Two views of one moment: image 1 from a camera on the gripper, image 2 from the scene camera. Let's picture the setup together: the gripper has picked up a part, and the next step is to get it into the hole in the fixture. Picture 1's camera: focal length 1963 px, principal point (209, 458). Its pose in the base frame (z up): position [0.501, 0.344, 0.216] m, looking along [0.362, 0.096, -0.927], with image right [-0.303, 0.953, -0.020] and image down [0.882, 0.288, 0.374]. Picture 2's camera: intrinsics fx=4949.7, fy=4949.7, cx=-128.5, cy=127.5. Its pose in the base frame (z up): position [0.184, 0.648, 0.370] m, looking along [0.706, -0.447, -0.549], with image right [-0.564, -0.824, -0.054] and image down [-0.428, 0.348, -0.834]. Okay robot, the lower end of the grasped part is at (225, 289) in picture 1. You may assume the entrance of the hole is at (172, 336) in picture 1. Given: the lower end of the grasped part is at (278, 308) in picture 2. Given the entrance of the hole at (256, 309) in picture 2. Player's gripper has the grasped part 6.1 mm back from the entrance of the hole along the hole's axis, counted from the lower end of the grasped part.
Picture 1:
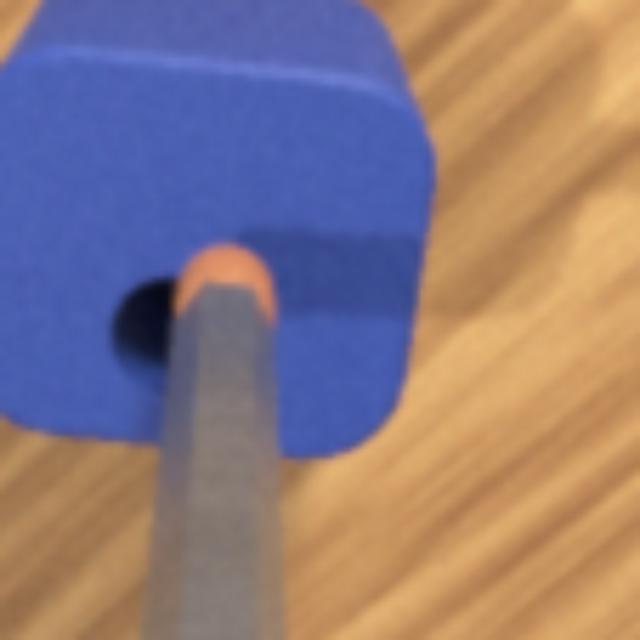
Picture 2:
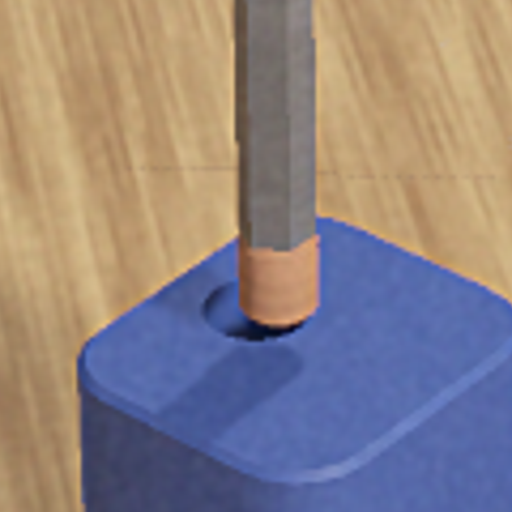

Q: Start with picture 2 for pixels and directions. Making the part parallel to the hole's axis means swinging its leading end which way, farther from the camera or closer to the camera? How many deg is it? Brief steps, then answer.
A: Leading end at (278, 308)
30 mm back along its center line: (274, 91)
If it were straight, that would be at (275, 91)
The difference has a component of 0.0 px farther from the camera
At about 4.83 px/mm, that's 0.0 / 4.83 = 0.0 mm
Its tail end leans asin(0.0 / 30) = 0° that way
So: 0 degrees

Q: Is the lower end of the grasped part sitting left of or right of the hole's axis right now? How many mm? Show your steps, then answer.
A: Leading end at (278, 308), hole at (256, 309)
Gap along the axis ≈ 6.1 mm
Pushed straight in, it lands at (278, 350)
Its miss has a component of 22.1 px right
Scale that way ≈ 8.52 px/mm
Offset = 22.1 / 8.52 = 2.6 mm
So: right, 2.6 mm

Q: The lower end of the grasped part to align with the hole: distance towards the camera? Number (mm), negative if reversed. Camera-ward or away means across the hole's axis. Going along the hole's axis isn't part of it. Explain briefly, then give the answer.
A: Picture 2: leading end at (278, 308), hole at (256, 309)
Picture 1: leading end at (225, 289), hole at (172, 336)
Let g be the gap along the axis, d the offset away from picture 2's camera, and s the offset to the right in picture 2
s ≈ 2.6 mm
In picture 2 it looks 0.1 mm out along the axis: 0.81 g + 0.58 d = 0.1
In picture 1 it looks 4.5 mm across the axis (right is positive): -0.75 d - 0.66 s = 4.5
Solving: g = 6.1 mm, d = -8.3 mm
So: -8.3
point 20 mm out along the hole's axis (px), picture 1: (164, 405)
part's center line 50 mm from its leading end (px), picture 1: (218, 492)
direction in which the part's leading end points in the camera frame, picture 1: [0.02, -0.38, 0.93]
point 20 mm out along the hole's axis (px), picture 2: (254, 168)
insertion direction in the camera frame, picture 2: [0.05, 0.83, 0.55]
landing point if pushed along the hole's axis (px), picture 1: (226, 271)
